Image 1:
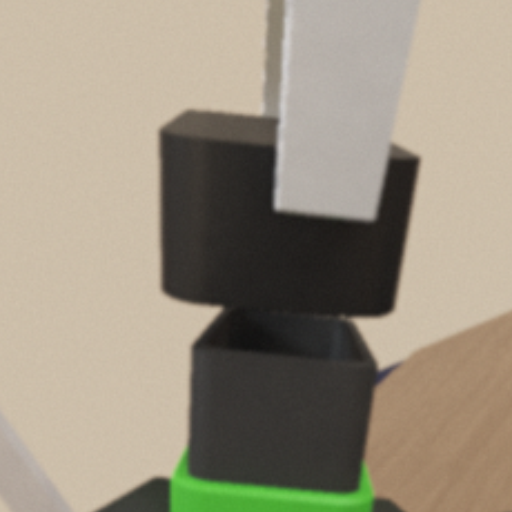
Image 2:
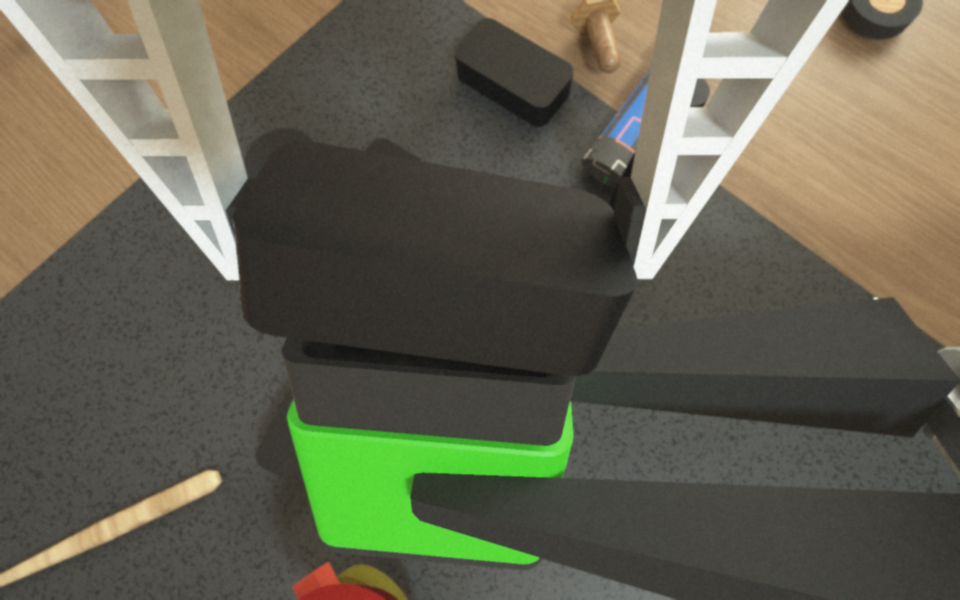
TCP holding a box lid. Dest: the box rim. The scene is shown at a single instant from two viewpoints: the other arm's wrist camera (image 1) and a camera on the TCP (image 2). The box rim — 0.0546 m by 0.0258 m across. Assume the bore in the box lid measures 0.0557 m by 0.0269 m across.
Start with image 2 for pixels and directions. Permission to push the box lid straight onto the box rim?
Not yet. Tilt the box lid's tail end 8° left, pivoting on its leading end. Roll it 4° clockwise, as seen from its tail end. Move the box lid 0.5 mm right and 3.2 mm away from the camera. Then guide it straight on.

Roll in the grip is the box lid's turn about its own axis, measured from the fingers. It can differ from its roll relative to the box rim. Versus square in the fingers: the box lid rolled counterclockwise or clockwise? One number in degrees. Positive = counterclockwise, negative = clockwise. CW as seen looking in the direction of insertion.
0
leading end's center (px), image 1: (273,260)
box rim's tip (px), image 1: (287,331)
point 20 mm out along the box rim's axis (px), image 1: (299,194)
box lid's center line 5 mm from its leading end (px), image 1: (275,226)
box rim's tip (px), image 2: (435,325)
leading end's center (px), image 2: (432,295)
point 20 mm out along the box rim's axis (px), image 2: (434,240)
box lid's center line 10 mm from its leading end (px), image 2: (440,250)
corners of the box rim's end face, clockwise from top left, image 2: (317,275), (570,296), (578,387), (275,361)
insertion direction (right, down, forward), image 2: [-0.05, 0.77, 0.64]
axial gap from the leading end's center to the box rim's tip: 10.4 mm
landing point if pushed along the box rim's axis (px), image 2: (432,337)
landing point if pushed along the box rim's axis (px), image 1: (267,329)
